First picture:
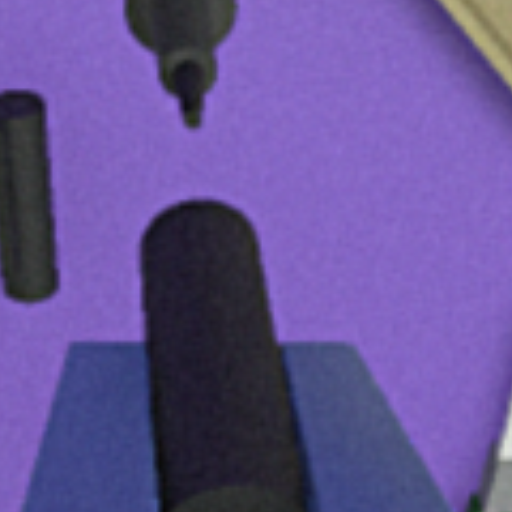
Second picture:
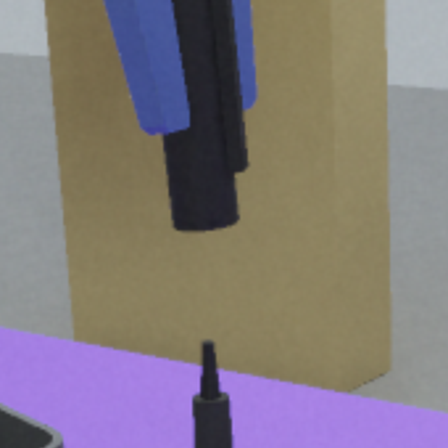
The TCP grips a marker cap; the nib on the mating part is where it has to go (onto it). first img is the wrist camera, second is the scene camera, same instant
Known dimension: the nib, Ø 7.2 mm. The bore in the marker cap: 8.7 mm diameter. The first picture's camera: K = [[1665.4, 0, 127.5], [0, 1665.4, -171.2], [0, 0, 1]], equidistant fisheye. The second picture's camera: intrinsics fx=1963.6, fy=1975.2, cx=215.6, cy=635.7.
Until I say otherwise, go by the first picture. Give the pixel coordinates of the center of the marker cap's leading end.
(198,248)

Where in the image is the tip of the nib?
(192,121)

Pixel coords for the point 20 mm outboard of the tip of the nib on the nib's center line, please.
(204,231)

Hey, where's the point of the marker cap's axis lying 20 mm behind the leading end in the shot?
(213,372)

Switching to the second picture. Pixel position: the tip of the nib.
(207,341)

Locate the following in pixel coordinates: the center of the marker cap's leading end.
(206,224)

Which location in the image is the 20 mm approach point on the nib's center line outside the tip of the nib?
(201,226)

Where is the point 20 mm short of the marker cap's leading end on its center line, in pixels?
(192,101)

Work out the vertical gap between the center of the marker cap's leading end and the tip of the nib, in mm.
20.6

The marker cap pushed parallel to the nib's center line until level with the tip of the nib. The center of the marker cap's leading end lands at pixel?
(213,343)

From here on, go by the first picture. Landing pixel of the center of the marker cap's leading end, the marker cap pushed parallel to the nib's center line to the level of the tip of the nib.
(187,134)

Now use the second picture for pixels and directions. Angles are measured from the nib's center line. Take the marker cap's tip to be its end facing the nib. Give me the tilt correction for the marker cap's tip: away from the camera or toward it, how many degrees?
Away from the camera, 2.7°

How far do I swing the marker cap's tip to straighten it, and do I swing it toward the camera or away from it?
2.7°, away from the camera

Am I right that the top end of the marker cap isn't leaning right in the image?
Yes

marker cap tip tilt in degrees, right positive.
3.1

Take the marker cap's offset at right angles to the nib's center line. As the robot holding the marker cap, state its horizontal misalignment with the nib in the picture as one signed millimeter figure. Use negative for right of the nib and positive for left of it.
-0.9 mm

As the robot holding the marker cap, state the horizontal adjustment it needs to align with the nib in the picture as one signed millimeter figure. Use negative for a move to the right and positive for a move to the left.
+0.9 mm
